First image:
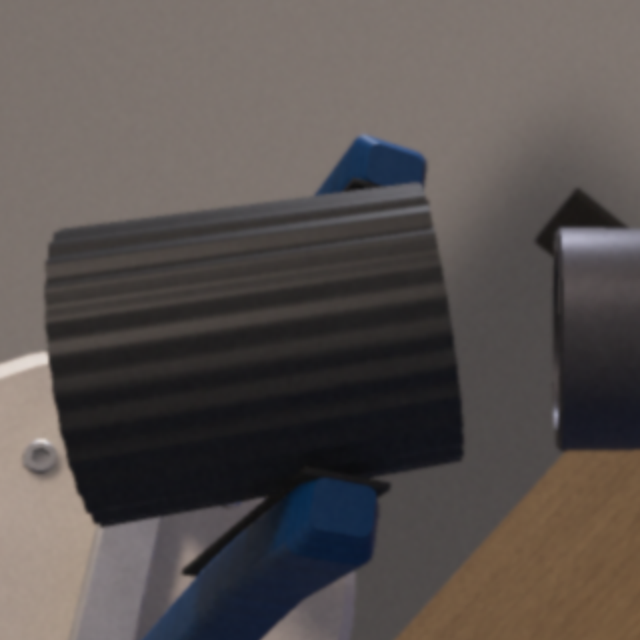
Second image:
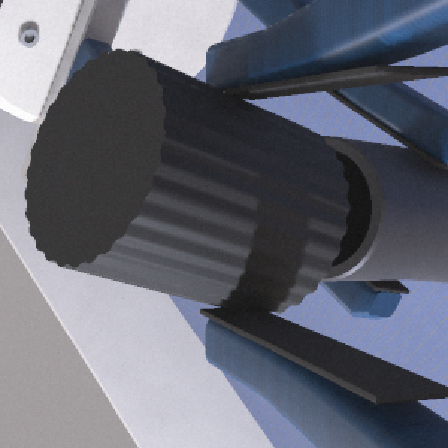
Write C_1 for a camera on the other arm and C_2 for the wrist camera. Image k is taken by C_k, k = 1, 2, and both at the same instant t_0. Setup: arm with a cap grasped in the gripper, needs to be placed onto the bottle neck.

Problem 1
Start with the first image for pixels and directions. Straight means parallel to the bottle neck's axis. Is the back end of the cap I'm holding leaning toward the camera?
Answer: Yes.
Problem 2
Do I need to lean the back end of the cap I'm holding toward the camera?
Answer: No.
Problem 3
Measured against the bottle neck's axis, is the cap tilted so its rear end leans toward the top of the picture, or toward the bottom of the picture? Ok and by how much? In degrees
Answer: 9° down
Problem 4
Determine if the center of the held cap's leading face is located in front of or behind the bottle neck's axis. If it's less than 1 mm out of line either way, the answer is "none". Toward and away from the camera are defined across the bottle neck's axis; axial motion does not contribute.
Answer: none
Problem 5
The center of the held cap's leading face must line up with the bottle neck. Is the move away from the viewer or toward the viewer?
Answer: Toward
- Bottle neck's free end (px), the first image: (555, 339)
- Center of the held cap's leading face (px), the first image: (438, 321)
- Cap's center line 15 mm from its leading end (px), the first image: (255, 350)
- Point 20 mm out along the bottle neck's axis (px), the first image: (314, 340)
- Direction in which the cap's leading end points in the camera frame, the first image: [0.96, -0.15, 0.24]
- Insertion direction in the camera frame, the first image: [1.00, 0.00, 0.10]
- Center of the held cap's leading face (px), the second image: (271, 218)
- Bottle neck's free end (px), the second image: (321, 207)
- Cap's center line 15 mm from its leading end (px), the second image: (181, 187)
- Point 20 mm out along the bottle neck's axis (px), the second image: (214, 200)
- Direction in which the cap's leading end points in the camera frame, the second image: [0.75, 0.29, 0.59]
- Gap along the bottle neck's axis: 9.8 mm
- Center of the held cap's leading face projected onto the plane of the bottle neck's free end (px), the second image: (320, 221)
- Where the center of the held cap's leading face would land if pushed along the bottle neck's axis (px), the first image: (555, 321)
